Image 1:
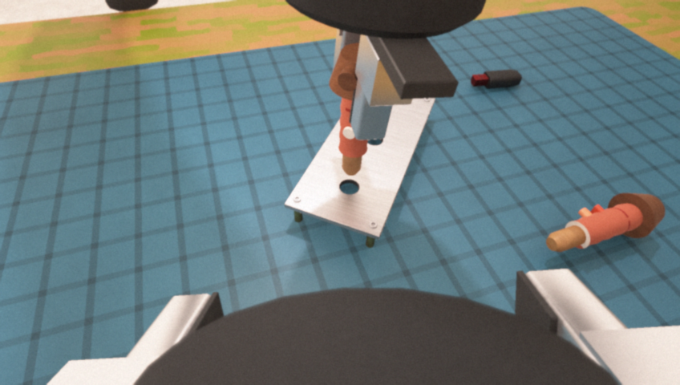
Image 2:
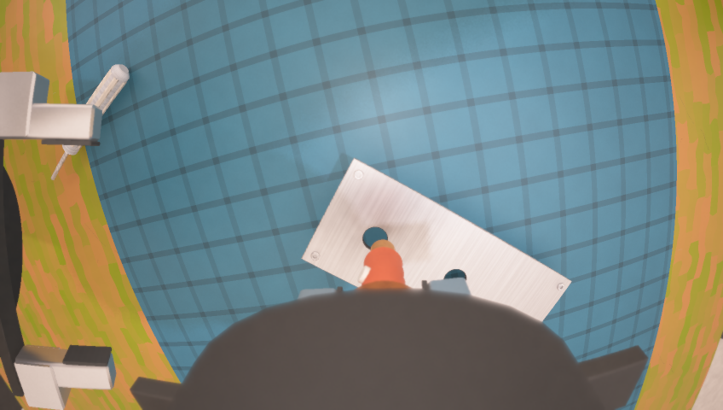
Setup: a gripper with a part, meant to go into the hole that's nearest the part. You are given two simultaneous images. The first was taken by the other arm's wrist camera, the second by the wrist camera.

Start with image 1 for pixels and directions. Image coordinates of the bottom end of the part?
[351, 171]

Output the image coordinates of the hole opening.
[349, 186]

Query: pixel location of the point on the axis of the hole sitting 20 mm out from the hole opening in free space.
[351, 162]

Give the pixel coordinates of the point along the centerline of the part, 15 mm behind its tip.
[352, 151]

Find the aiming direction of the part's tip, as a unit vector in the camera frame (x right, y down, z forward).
[-0.04, 0.66, 0.75]

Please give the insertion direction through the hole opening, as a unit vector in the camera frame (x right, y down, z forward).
[-0.04, 0.66, 0.75]

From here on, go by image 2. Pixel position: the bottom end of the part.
[382, 248]

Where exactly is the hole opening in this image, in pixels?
[375, 238]

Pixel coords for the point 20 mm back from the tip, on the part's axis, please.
[383, 267]

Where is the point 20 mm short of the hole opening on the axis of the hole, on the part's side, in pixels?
[374, 255]

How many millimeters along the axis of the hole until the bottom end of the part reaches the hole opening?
10 mm

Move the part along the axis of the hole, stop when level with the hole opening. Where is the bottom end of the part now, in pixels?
[382, 240]

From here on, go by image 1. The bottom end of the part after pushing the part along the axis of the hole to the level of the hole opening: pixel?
[350, 182]

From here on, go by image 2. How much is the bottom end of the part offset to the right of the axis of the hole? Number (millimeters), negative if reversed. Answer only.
+4

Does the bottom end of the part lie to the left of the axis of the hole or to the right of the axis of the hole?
Right

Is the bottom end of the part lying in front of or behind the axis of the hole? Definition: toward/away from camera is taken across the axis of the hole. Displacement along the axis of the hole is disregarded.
Behind

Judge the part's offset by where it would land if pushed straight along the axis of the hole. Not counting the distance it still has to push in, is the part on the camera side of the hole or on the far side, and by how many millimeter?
On the far side, 1 mm.

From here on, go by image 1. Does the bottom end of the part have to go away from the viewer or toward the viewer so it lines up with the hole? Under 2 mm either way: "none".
Toward

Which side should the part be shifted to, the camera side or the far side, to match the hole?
The camera side, 4 mm.

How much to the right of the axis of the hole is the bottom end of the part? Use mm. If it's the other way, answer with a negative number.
0
